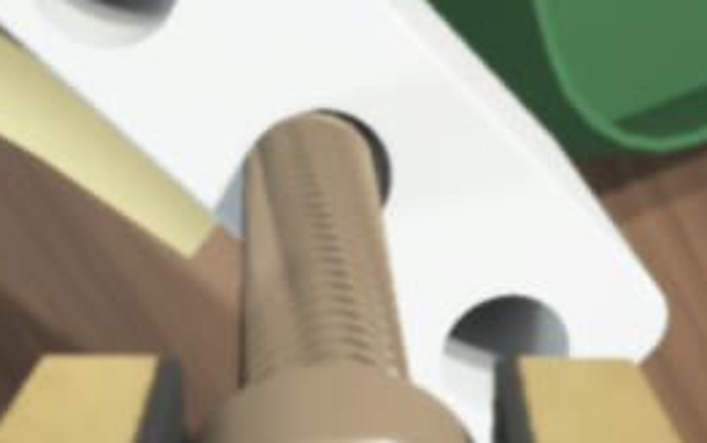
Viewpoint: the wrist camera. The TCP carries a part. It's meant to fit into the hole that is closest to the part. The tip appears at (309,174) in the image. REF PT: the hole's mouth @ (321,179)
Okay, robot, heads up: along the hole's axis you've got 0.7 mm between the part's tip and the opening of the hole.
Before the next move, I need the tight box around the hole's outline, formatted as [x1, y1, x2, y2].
[250, 108, 392, 246]
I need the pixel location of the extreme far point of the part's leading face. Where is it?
(323,229)
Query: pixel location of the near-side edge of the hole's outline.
(305,110)
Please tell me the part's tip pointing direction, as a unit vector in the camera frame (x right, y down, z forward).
[-0.05, -0.56, 0.82]
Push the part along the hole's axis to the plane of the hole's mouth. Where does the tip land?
(309,172)
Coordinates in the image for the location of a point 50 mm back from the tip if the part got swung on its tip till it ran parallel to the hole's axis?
(355,365)
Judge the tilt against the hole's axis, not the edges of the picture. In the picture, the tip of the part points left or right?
right
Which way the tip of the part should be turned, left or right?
It should be turned to the left.
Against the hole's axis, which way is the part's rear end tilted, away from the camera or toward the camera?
Away
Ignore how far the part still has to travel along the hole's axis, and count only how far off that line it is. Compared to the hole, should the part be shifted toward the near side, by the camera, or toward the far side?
Toward the far side, 1.2 mm.
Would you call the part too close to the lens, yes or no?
Yes
